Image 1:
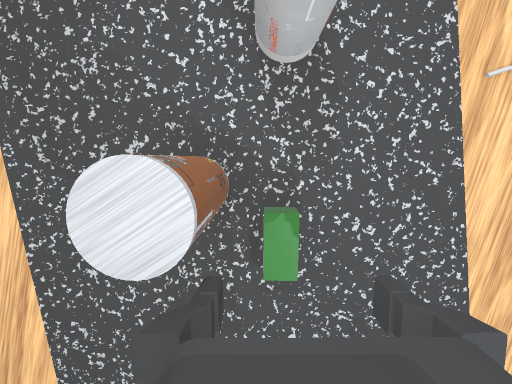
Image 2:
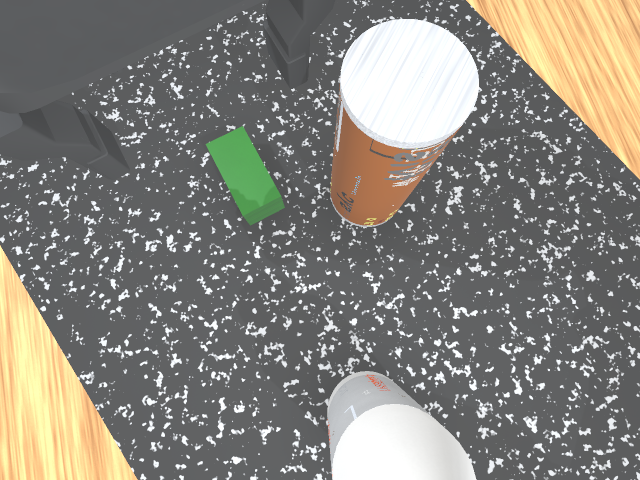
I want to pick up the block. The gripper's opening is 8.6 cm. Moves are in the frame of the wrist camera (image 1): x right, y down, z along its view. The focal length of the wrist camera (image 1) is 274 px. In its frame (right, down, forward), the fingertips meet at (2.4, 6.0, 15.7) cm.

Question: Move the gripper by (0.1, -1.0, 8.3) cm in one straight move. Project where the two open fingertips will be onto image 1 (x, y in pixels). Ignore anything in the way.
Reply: (235, 248) and (333, 247)

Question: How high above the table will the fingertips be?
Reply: 1.1 cm

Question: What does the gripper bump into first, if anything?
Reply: Nothing

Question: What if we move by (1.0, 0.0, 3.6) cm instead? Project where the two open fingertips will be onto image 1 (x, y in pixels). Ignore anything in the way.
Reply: (243, 277) and (365, 276)

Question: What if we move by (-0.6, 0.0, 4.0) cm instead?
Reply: (222, 275) and (341, 274)
